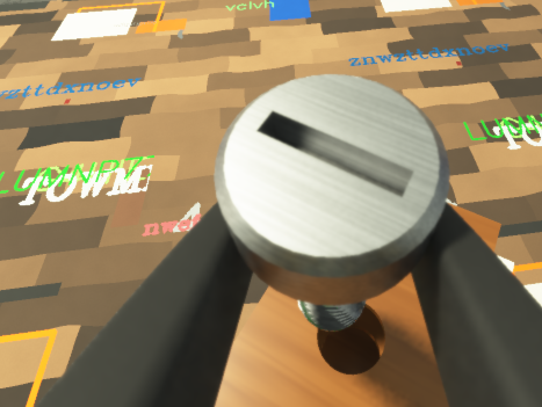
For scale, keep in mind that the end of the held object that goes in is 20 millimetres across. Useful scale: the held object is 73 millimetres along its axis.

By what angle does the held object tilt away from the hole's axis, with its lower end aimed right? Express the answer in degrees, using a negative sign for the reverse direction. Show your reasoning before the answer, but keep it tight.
Lower end at (331, 294)
50 mm back along its center line: (331, 215)
If it were straight, that would be at (327, 194)
The difference has a component of 5.1 px right
At about 4.88 px/mm, that's 5.1 / 4.88 = 1.0 mm
Its top leans asin(1.0 / 50) = 1° that way, so its lower end points left
Answer: -1

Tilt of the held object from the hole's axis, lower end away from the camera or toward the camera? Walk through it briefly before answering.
If it were straight, the held object would be seen about 22° from end-on
It's seen about 16° from end-on
Its top leans 22 - 16 = 6° toward the camera, so its lower end points away from the camera
Answer: Away

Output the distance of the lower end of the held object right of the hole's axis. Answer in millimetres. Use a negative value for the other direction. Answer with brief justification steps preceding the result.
Lower end at (331, 294), hole at (350, 334)
Gap along the axis ≈ 22.3 mm
Pushed straight in, it lands at (333, 323)
Its miss has a component of 17.5 px left
Scale that way ≈ 3.13 px/mm
Offset = 17.5 / 3.13 = 5.6 mm
Answer: -5.6

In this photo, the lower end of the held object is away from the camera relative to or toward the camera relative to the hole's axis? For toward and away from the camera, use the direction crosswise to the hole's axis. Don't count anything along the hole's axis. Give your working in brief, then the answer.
Lower end at (331, 294), hole at (350, 334)
Gap along the axis ≈ 22.3 mm
Pushed straight in, it lands at (333, 323)
Its miss has a component of 11.6 px away from the camera
Scale that way ≈ 3.42 px/mm
Offset = 11.6 / 3.42 = 3.4 mm
Answer: Away
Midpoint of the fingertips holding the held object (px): (331, 217)
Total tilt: 6 degrees
